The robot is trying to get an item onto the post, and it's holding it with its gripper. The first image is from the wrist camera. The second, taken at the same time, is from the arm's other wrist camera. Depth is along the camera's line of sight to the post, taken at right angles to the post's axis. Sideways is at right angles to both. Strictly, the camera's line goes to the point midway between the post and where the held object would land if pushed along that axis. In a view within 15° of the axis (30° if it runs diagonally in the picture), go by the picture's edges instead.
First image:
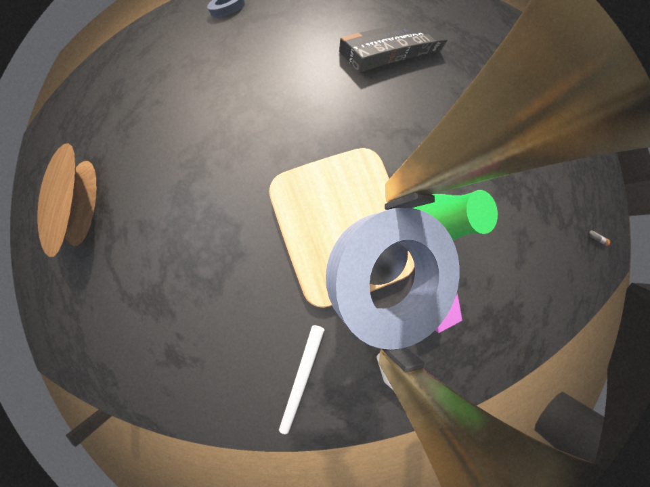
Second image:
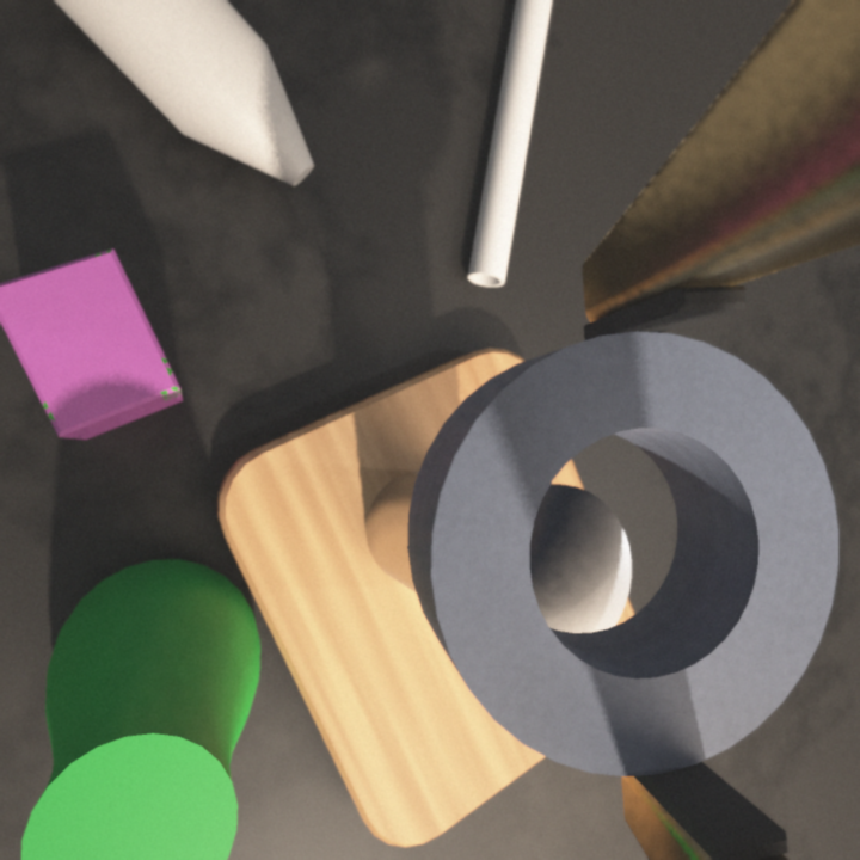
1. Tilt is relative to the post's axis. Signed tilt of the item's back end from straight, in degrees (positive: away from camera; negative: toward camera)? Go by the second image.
-9°

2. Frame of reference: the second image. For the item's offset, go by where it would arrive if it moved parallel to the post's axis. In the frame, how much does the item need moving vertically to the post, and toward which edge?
5.6 mm, toward the bottom edge

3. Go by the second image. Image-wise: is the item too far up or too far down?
Too far up

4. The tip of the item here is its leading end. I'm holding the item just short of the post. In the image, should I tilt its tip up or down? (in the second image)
Down

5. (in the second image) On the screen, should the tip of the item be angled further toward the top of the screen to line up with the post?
No

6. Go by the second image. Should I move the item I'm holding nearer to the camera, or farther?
I should move it farther.

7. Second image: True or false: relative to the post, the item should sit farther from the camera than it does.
True

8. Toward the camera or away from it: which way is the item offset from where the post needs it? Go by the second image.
Toward
